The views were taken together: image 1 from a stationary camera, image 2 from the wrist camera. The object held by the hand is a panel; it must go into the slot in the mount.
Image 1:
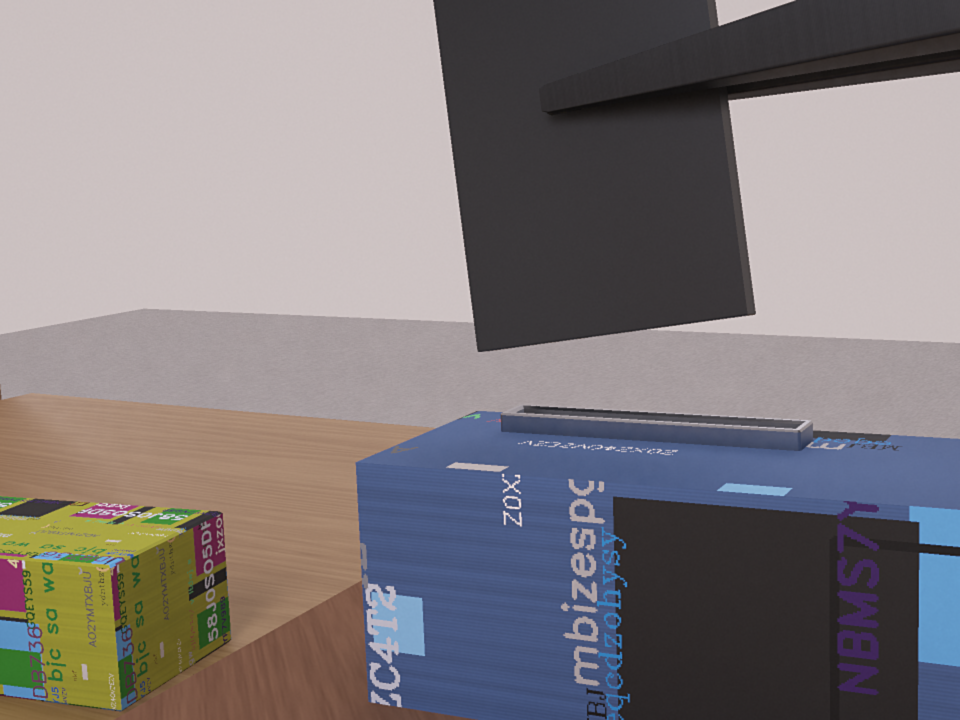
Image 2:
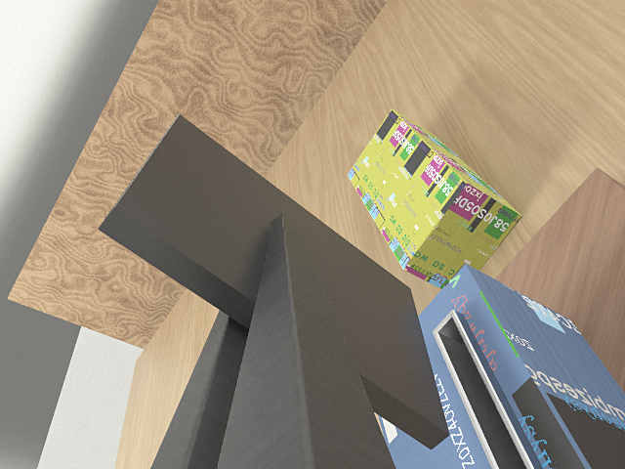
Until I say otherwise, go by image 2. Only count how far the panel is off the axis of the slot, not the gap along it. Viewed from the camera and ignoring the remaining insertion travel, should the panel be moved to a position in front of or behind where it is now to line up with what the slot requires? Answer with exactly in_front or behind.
in_front
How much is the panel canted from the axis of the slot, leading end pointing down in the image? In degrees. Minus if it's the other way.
+10
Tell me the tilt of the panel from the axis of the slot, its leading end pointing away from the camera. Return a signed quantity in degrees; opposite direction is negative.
-4
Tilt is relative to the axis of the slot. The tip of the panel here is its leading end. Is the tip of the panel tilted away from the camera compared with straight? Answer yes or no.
no
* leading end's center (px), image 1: [611, 334]
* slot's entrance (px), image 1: [651, 416]
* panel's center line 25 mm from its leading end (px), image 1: [596, 212]
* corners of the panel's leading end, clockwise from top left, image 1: [477, 352], [747, 315], [756, 314], [489, 351]
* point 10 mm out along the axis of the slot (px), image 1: [650, 367]
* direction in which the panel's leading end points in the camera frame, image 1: [0.13, 0.99, -0.01]
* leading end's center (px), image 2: [419, 356]
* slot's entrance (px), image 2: [478, 400]
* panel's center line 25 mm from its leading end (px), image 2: [346, 304]
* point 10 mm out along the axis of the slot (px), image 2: [449, 387]
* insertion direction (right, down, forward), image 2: [0.83, 0.41, 0.38]
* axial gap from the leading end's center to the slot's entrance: 17 mm
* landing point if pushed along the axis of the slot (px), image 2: [467, 377]
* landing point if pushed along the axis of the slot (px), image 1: [613, 414]
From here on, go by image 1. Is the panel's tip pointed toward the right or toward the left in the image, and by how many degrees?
Toward the right, 6°
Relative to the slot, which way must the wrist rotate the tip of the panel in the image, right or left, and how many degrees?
Left, 6 degrees
